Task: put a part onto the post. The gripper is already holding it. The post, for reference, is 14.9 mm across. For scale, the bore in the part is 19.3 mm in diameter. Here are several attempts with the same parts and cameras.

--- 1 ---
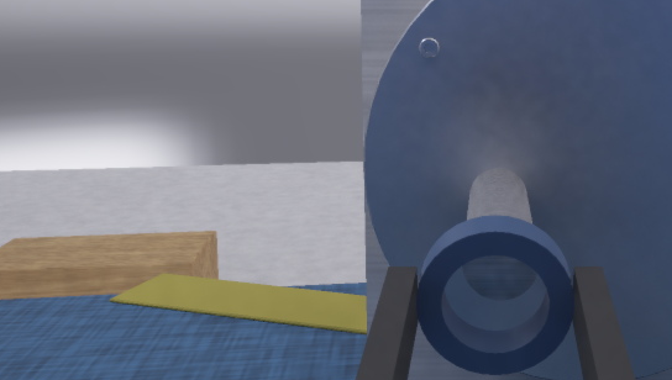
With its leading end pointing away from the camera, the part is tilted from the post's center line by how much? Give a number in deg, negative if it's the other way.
-7

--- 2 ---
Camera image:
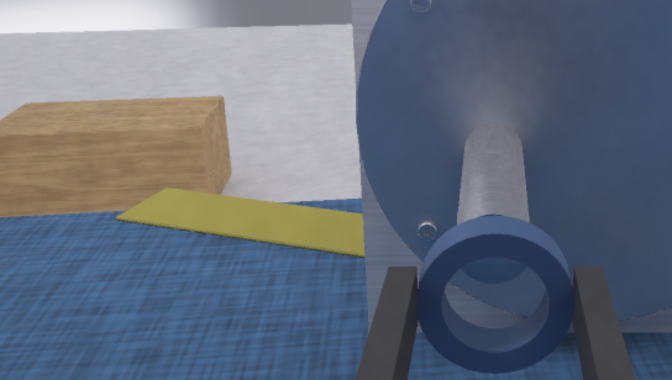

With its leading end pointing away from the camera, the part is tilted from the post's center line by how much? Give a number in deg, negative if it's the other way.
+1

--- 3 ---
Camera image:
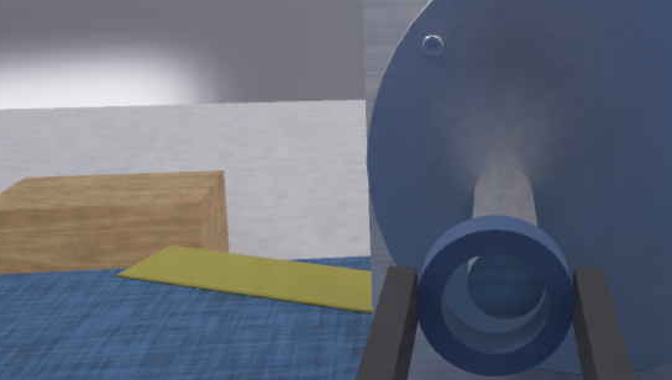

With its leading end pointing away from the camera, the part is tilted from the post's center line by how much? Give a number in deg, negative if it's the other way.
0

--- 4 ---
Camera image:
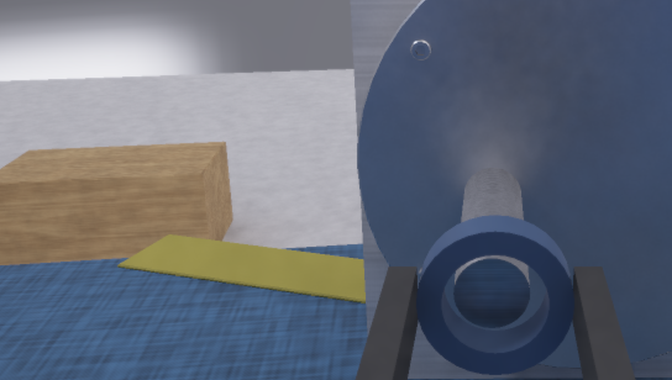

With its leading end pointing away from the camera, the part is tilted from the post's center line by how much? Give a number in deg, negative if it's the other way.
0

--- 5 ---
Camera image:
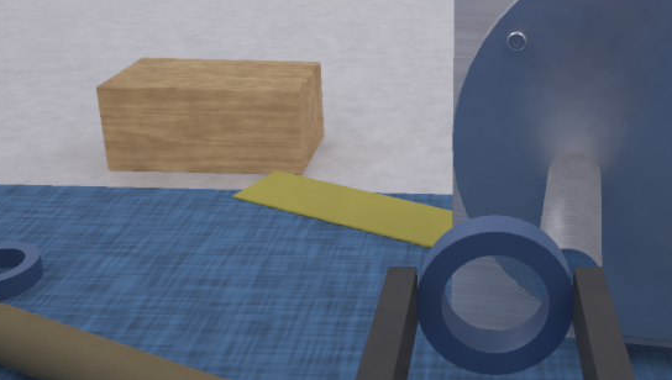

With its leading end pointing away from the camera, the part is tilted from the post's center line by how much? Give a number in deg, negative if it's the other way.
+6

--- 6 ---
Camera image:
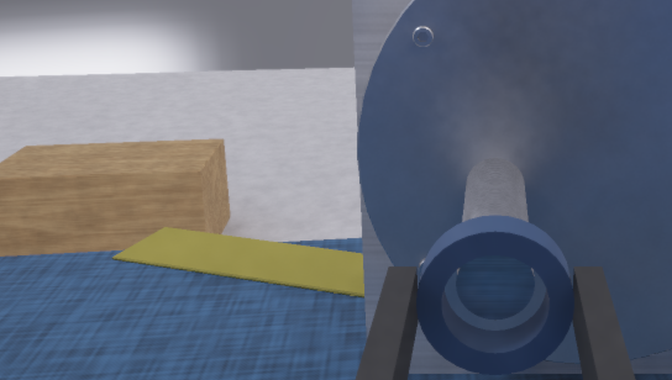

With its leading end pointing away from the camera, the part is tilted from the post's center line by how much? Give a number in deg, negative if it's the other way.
0
